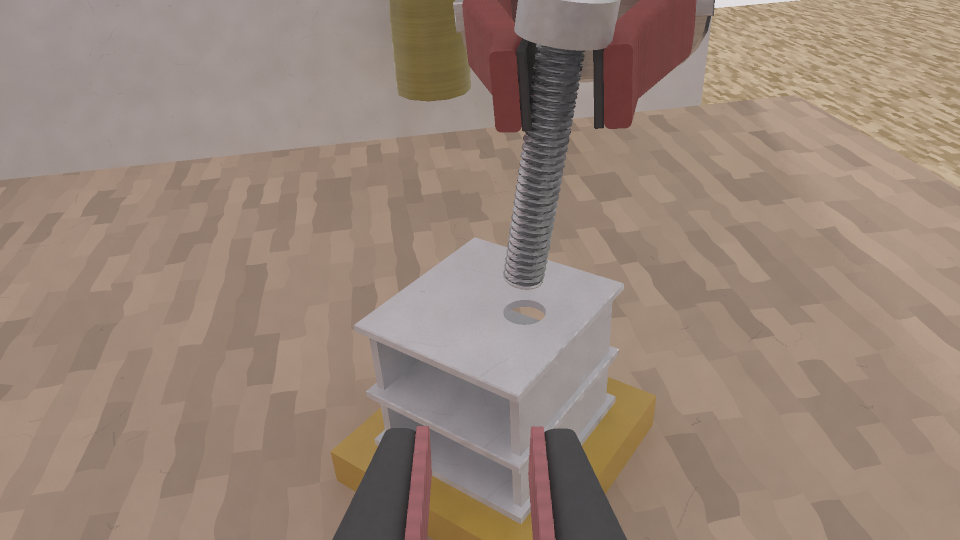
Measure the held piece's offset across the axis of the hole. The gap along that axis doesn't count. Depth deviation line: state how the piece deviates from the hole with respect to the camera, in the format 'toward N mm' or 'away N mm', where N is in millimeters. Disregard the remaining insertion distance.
toward 2.9 mm
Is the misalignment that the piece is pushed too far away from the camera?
No
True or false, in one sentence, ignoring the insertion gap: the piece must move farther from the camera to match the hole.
True, it must move farther from the camera.
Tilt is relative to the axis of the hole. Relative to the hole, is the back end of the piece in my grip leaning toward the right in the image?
Yes
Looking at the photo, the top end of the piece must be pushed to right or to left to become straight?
left
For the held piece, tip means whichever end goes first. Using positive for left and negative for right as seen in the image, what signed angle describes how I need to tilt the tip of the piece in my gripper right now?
-9°
